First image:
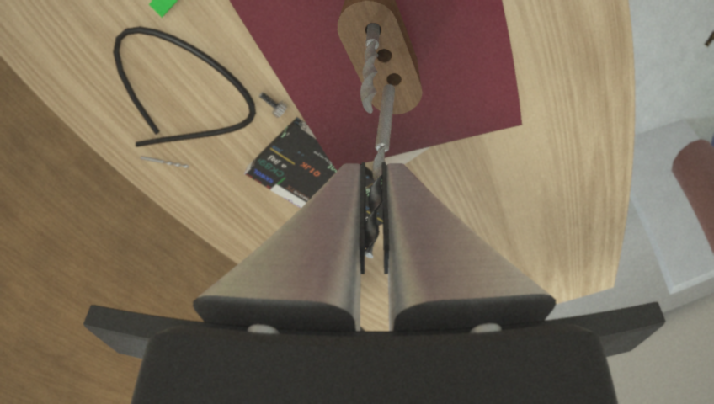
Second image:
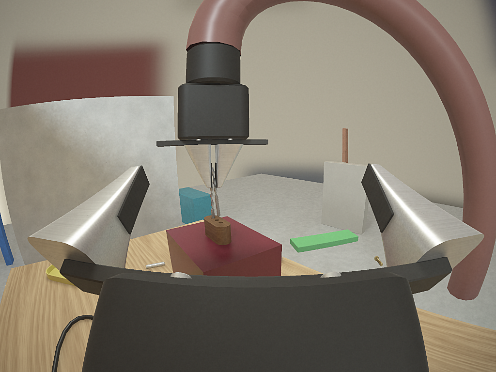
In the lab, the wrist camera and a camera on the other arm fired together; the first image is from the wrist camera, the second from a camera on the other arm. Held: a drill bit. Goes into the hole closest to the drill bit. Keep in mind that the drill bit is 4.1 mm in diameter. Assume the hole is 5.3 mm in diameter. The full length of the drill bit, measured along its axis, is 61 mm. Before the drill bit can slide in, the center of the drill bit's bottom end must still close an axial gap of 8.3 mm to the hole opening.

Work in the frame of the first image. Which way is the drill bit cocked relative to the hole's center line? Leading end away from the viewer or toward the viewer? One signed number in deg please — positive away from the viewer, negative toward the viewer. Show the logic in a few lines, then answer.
Leading end at [389, 88]
50 mm back along its center line: [373, 216]
If it were straight, that would be at [389, 199]
The difference has a component of 19.0 px away from the viewer
At about 2.52 px/mm, that's 19.0 / 2.52 = 7.5 mm
Its back end leans asin(7.5 / 50) = 9° that way, so its leading end points toward the viewer
=> -9

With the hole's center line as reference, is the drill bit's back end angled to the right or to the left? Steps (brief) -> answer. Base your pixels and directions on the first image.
Leading end at [389, 88]
50 mm back along its center line: [373, 216]
If it were straight, that would be at [389, 199]
The difference has a component of 16.9 px to the left
At about 4.0 px/mm, that's 16.9 / 4.0 = 4.2 mm
Its back end leans asin(4.2 / 50) = 5° that way, so its leading end points to the right
=> left

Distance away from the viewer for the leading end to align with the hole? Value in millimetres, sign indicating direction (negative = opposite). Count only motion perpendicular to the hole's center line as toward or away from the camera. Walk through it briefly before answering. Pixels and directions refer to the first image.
The first image: leading end at [389, 88], hole at [394, 79]
The second image: leading end at [218, 215], hole at [220, 222]
Let g be the gap along the axis, d the offset away from the first image's camera, and s the offset to the right in the first image
s ≈ -1.8 mm
In the first image it looks 2.8 mm out along the axis: 0.51 g + 0.86 d + 0.01 s = 2.8
In the second image it looks 8.3 mm out along the axis: 0.93 g - 0.35 d + 0.05 s = 8.3
Solving: g = 8.4 mm, d = -1.7 mm
=> +1.7
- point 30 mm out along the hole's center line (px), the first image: [395, 130]
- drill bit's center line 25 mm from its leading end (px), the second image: [216, 197]
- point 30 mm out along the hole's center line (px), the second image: [219, 198]
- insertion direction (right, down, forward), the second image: [0.03, 0.98, 0.22]
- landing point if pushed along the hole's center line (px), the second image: [219, 222]
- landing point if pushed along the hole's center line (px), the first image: [389, 76]
